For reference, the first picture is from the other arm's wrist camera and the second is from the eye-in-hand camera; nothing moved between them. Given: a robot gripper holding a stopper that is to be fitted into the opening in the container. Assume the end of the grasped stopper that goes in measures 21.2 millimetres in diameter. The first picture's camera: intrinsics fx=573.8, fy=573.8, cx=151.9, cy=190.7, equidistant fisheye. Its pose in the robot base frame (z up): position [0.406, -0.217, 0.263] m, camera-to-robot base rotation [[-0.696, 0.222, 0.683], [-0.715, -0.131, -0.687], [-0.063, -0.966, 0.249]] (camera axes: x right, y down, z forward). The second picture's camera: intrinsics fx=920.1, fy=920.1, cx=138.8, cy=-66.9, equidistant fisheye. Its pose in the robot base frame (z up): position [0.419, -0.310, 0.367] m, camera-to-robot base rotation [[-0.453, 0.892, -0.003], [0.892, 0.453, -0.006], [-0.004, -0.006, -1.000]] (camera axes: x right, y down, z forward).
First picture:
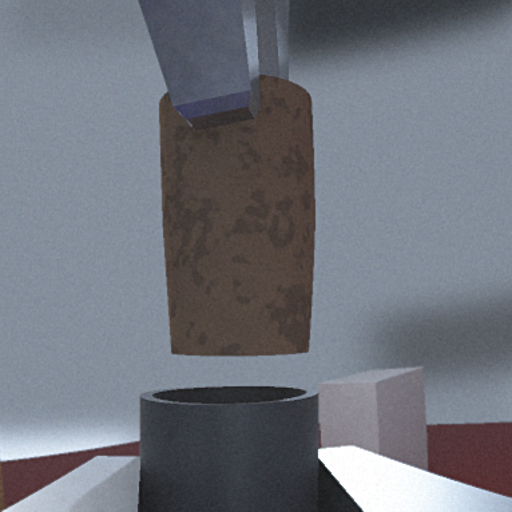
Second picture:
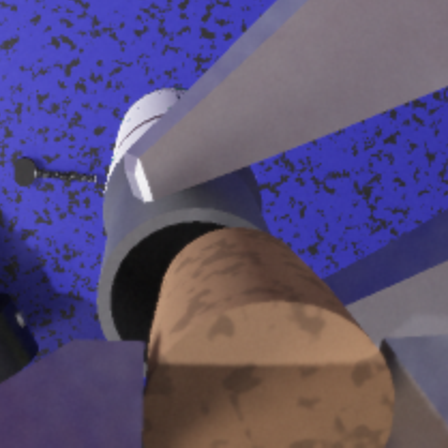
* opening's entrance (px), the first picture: (229, 393)
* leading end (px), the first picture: (240, 352)
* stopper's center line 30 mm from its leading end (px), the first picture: (236, 139)
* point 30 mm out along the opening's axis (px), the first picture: (224, 189)
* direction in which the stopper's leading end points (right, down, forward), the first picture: [-0.01, 0.97, -0.24]
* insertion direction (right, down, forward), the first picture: [0.01, 0.97, -0.24]
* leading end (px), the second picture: (235, 298)
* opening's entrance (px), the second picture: (195, 301)
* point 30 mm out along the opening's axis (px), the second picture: (208, 397)
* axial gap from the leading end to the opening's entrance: 6 mm
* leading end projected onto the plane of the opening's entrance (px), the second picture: (231, 283)
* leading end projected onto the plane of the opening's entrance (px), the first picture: (240, 397)
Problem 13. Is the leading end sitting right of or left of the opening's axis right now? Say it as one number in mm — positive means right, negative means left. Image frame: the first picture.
2
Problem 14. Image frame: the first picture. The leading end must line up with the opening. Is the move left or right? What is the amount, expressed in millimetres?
left, 2 mm
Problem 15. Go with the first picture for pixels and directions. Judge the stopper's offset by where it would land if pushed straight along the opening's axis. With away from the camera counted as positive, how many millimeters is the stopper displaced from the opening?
-5 mm
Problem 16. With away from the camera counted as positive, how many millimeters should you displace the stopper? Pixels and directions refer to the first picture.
5 mm
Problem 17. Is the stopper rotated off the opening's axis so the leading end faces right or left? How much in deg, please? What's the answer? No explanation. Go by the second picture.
0 degrees
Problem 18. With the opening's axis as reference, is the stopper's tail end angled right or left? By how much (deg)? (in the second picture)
0 degrees
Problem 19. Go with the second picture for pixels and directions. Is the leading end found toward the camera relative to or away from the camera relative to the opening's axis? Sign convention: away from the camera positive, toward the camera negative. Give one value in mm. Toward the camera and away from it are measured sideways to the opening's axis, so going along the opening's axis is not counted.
-1
